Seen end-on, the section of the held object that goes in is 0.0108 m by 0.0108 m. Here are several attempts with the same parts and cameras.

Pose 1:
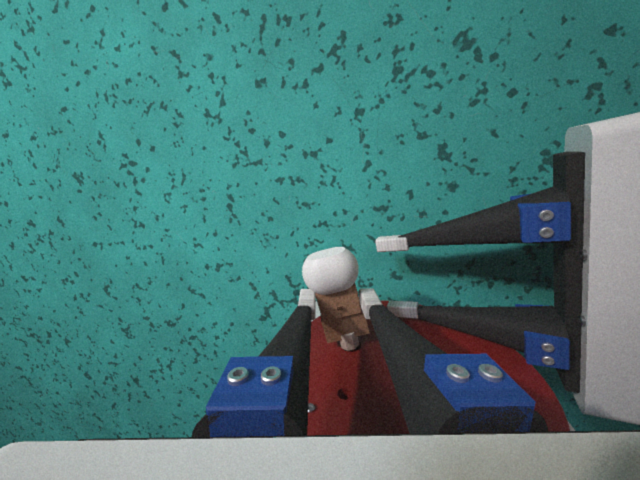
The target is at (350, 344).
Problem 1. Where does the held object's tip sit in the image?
(350, 344)
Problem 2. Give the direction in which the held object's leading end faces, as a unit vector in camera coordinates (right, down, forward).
[0.26, 0.94, 0.22]

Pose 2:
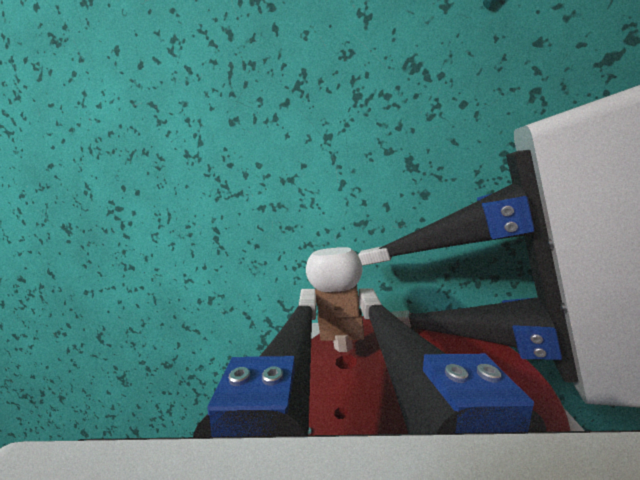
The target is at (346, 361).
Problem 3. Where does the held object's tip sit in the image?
(343, 346)
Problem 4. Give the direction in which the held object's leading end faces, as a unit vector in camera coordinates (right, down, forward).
[0.13, 0.97, 0.18]

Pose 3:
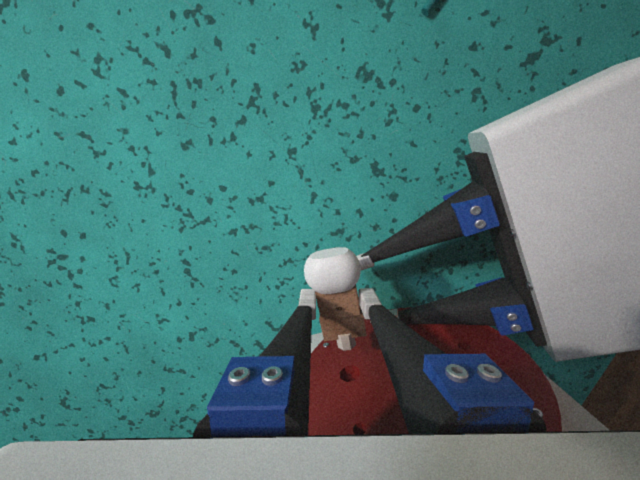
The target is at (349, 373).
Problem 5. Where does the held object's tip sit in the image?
(347, 344)
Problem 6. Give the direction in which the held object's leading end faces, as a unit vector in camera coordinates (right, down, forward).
[0.20, 0.95, 0.24]

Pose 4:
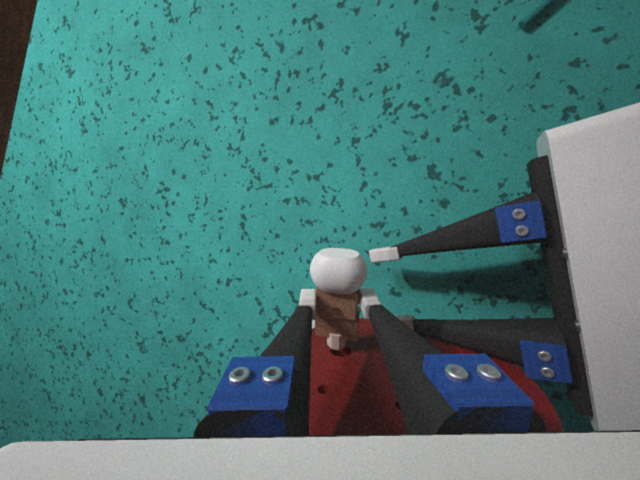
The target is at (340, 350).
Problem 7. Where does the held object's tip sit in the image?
(336, 343)
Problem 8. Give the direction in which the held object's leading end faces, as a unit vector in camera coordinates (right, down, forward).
[0.00, 0.96, 0.29]

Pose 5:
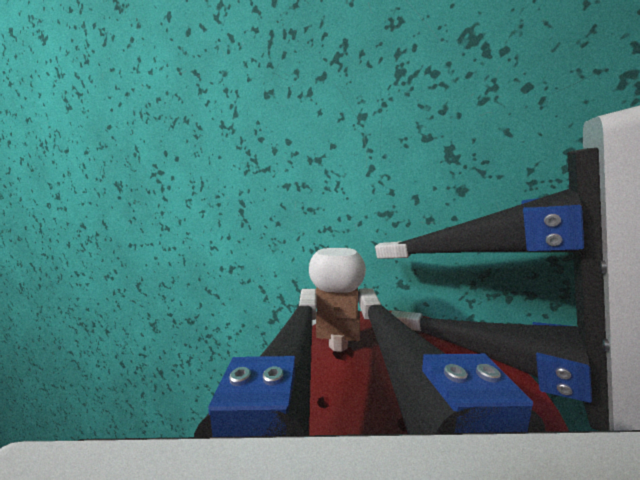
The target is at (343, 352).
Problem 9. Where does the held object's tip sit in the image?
(338, 345)
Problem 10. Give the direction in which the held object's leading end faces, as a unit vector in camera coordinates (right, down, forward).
[0.04, 0.97, 0.23]

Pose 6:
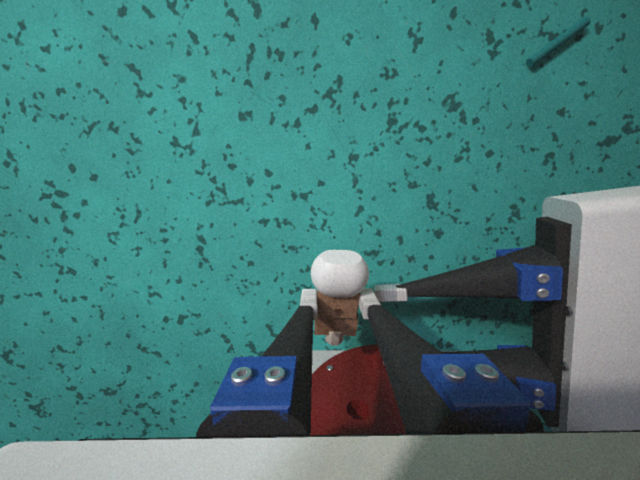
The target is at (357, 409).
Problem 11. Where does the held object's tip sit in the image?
(334, 338)
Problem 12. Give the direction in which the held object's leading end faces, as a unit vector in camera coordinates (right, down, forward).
[-0.04, 0.90, 0.43]

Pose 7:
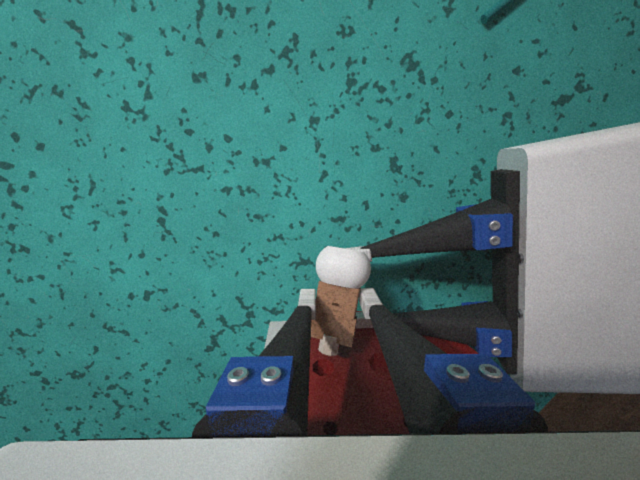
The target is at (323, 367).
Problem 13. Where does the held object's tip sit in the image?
(328, 351)
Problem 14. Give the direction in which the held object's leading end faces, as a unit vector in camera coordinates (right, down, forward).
[-0.17, 0.98, -0.05]

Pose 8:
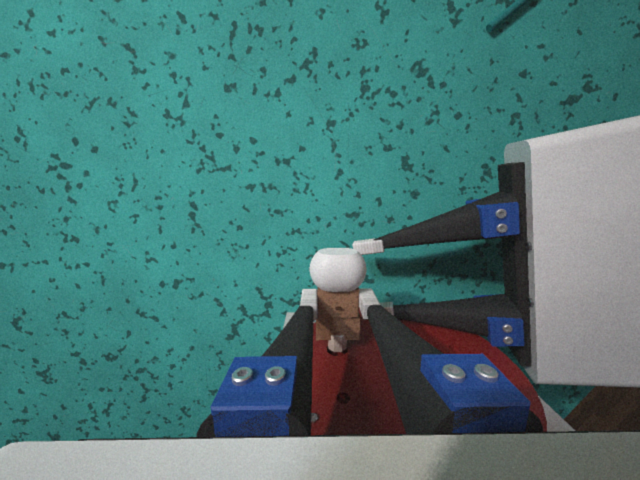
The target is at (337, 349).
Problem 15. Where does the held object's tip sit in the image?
(337, 346)
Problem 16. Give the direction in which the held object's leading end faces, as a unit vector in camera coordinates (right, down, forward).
[0.01, 0.98, 0.21]
